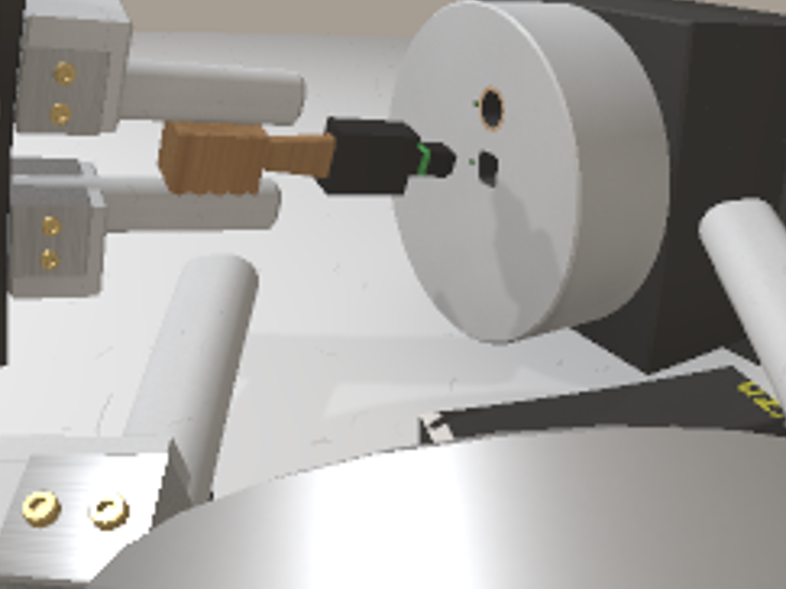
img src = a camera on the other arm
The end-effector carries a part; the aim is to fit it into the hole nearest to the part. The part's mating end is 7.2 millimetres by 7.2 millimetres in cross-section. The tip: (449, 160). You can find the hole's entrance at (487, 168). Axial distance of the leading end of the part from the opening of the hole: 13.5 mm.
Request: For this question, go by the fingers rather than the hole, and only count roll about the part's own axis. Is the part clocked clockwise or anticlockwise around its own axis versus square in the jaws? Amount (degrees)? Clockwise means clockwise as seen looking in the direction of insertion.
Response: Hard to tell from this view: somewhere between 29° clockwise and 22° anticlockwise. I'd look again from closer, or from another side.
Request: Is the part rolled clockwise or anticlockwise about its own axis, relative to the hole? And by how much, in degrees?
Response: Hard to tell from this view: somewhere between 55° clockwise and 4° clockwise. I'd look again from closer, or from another side.
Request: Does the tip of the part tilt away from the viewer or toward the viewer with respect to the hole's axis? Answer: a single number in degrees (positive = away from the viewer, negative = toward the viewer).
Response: +4
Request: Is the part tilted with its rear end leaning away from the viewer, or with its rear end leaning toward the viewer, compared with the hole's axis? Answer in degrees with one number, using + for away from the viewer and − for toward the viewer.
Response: -4
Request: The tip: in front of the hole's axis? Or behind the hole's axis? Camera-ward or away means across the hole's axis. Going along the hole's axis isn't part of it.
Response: In front
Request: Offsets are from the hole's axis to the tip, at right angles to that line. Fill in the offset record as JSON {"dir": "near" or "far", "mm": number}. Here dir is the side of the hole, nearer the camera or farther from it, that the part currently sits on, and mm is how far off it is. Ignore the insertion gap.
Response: {"dir": "near", "mm": 3}
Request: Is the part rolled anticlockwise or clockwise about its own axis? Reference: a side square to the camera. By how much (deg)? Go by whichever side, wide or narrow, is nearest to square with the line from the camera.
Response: Hard to tell from this view: somewhere between 51° clockwise and 0°. A closer look or another angle would help.
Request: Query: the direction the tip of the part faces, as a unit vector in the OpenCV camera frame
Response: [0.78, 0.03, 0.62]
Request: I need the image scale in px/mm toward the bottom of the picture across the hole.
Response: 3.7
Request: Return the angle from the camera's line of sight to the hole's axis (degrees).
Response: 56
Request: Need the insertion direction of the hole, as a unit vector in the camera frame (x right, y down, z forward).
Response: [0.82, -0.09, 0.57]
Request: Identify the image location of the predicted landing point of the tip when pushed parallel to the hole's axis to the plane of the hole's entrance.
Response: (492, 155)
